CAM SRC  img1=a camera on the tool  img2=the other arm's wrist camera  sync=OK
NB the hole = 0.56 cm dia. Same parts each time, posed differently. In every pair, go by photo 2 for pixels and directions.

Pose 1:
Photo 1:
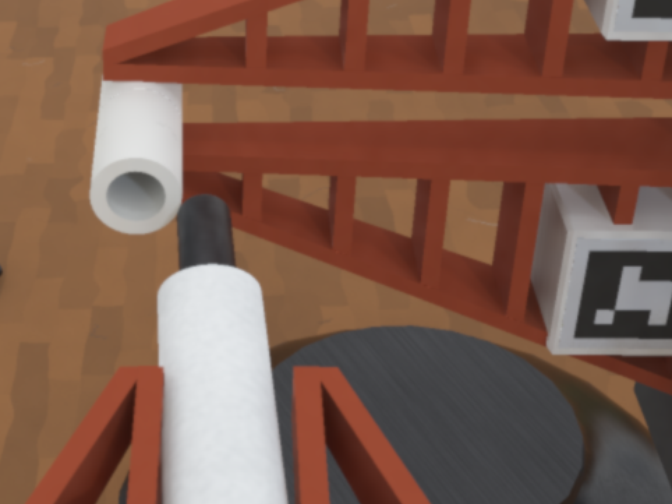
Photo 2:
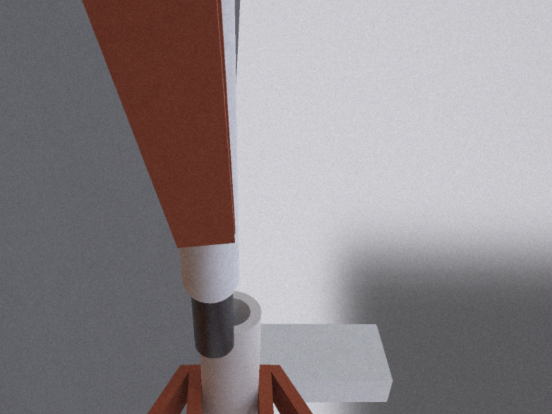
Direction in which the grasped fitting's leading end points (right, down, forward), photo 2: [0.02, 0.77, 0.64]

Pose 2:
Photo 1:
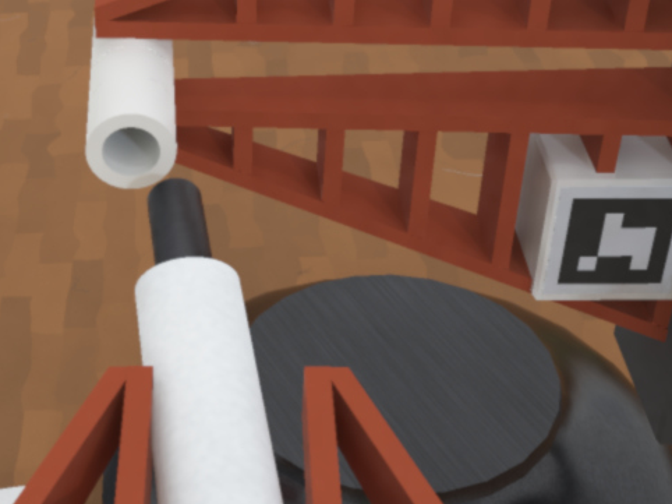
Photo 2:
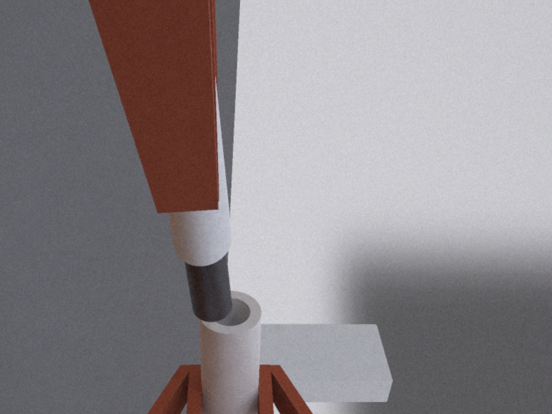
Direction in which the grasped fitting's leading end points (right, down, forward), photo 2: [0.08, 0.74, 0.67]

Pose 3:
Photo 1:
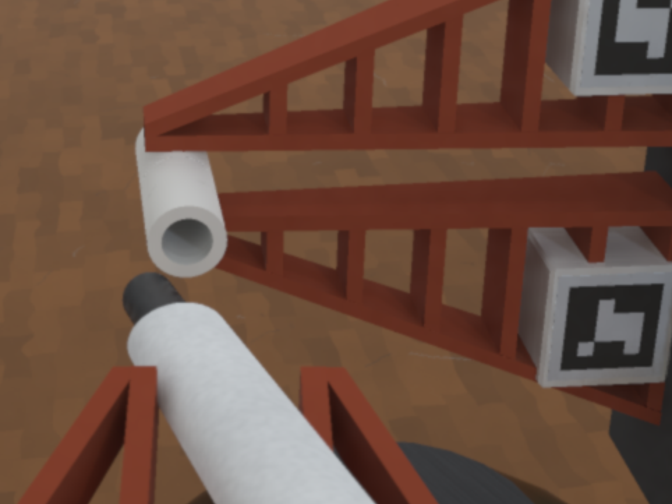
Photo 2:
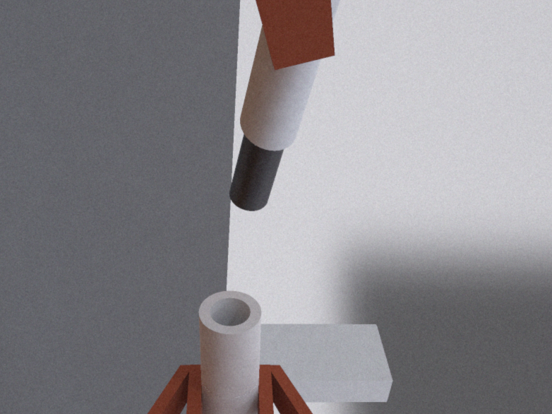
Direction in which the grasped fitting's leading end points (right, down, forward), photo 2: [-0.18, 0.66, 0.73]

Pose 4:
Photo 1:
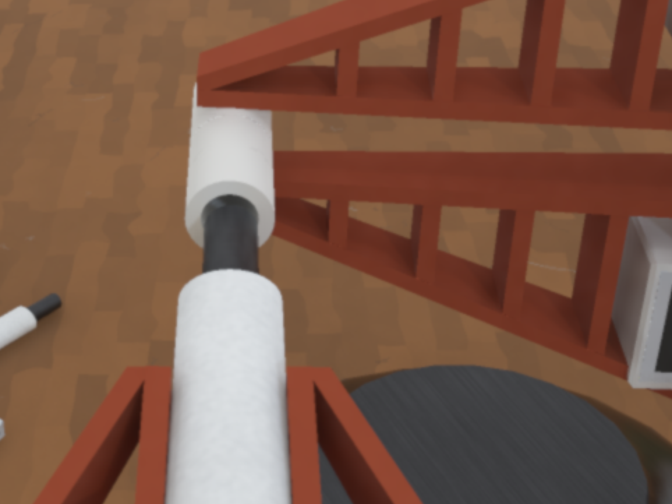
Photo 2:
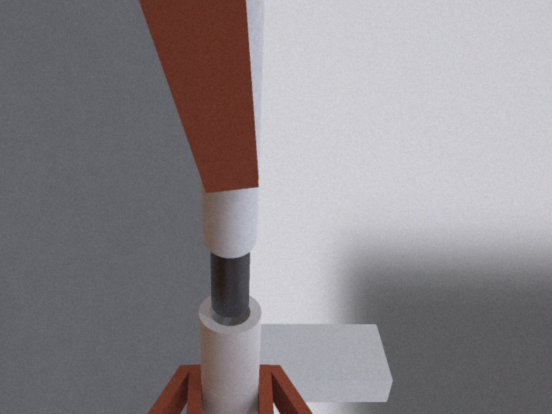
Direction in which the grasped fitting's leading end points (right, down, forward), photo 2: [0.00, 0.79, 0.62]

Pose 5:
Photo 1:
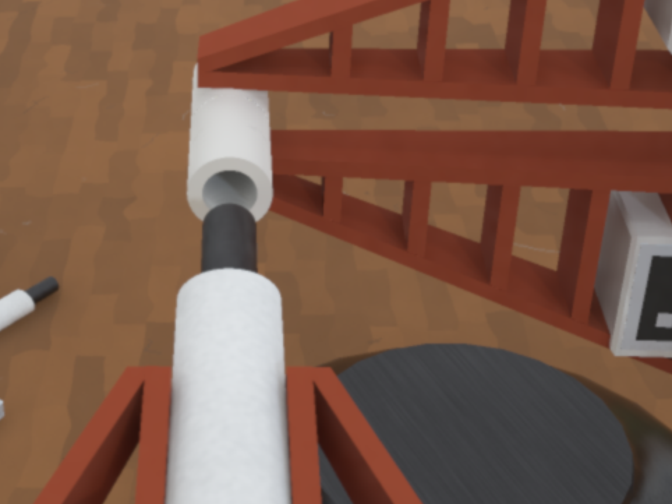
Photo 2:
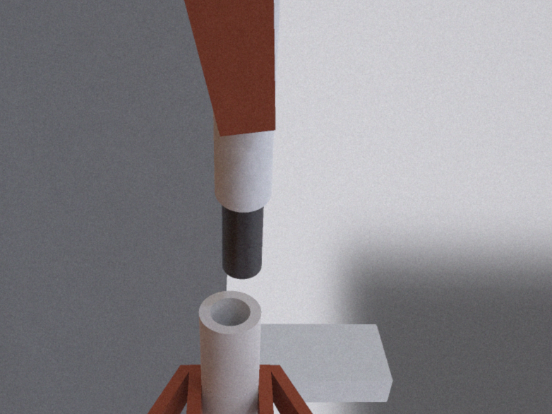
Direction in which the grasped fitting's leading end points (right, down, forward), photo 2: [0.00, 0.79, 0.61]
